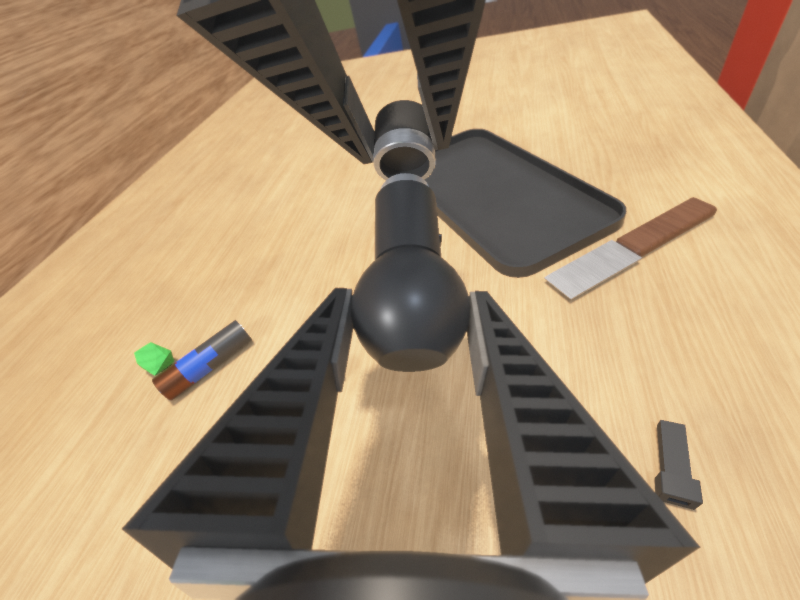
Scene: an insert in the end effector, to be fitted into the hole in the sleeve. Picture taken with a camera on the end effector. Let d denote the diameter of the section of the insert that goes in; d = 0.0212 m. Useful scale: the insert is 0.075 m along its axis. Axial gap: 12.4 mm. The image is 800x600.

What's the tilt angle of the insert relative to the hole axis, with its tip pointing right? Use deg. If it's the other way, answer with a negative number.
-2
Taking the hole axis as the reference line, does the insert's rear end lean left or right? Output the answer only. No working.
right
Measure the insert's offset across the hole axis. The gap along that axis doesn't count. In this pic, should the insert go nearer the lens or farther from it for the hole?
Nearer
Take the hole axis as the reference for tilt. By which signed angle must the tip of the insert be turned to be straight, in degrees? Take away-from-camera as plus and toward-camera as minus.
-6°
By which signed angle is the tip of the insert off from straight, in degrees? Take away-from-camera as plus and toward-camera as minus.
+6°
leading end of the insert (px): (404, 191)
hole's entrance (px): (404, 165)
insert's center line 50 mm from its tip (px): (409, 294)
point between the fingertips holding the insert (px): (410, 305)
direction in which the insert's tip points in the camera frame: [-0.03, -0.87, 0.49]
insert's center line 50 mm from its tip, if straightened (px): (405, 301)
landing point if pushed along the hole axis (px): (404, 168)
